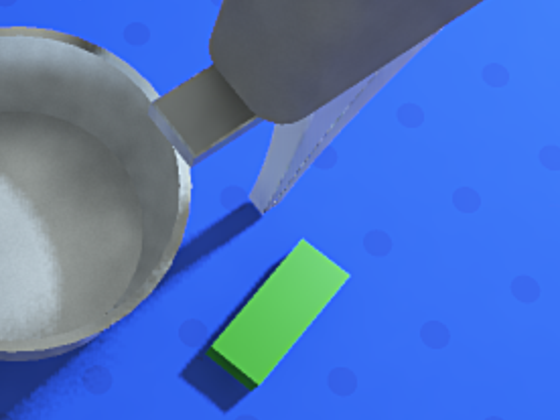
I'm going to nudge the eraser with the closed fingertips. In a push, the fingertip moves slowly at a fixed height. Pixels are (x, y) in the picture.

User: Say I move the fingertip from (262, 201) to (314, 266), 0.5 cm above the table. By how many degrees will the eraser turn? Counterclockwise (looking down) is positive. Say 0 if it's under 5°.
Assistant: -20

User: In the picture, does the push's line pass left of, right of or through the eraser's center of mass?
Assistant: Right of it

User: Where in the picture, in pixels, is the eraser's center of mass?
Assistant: (277, 314)

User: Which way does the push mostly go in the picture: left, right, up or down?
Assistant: down
